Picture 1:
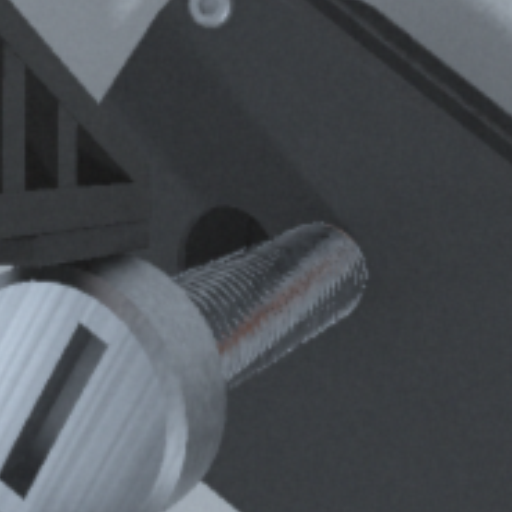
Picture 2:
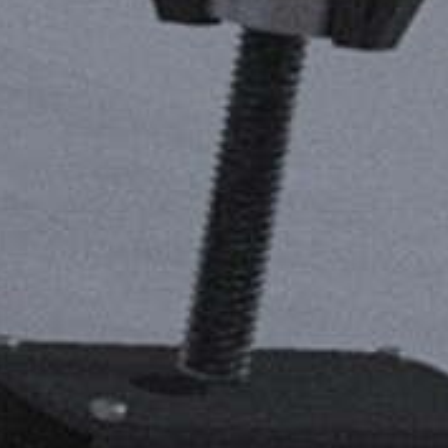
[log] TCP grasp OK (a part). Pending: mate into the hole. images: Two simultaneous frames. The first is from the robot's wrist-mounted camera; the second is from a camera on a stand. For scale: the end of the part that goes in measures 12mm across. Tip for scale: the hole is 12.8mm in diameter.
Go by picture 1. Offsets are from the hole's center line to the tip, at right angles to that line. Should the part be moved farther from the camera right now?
Yes
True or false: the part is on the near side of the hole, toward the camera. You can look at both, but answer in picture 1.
True
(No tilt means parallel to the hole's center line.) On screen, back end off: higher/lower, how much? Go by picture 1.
Lower, 3°
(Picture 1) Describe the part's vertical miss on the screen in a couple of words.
Too far down
